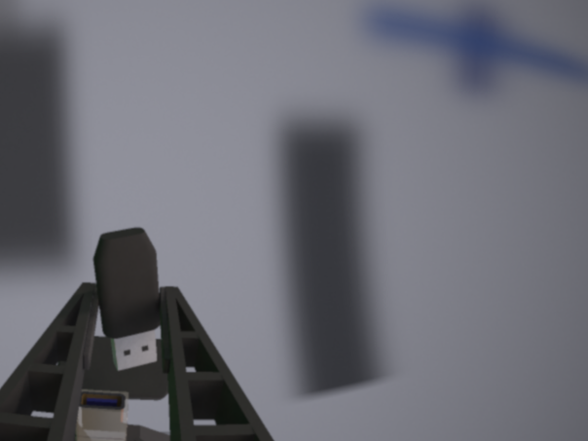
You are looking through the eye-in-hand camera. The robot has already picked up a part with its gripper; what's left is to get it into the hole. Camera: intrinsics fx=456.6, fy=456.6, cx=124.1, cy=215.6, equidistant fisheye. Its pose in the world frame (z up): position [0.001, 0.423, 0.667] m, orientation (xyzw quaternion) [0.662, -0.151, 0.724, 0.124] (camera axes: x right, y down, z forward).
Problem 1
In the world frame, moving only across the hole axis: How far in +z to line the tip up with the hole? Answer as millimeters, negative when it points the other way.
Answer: -9.6

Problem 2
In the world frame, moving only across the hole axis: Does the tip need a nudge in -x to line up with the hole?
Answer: no

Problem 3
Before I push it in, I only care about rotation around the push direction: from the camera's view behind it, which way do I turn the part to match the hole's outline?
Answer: Clockwise

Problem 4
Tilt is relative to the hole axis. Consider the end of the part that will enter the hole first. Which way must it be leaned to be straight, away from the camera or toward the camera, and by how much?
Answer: Away from the camera, 4°

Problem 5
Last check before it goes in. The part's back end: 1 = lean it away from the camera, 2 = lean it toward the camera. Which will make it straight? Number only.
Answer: 2

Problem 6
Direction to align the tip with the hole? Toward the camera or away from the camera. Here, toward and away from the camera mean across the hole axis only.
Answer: away

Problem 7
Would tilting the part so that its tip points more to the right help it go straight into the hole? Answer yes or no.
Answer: no

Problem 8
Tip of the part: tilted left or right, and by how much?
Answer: Right by 7°

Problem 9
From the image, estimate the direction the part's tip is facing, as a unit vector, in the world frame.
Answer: [-0.07, -1.00, 0.06]

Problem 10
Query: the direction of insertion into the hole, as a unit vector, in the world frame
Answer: [0.00, -1.00, -0.06]

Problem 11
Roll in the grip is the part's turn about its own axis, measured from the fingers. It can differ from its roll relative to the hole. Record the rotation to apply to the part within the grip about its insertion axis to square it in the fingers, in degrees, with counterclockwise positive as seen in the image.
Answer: -18°

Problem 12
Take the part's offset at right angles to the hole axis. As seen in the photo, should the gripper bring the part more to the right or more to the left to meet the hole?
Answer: It should bring it more to the left.

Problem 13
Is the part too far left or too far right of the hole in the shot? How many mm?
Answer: Right, 9.7 mm
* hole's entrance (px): (101, 400)
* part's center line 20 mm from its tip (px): (129, 303)
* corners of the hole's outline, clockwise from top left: (82, 393), (121, 396), (121, 407), (81, 404)
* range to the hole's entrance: 14.8 cm
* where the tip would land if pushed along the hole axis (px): (132, 403)
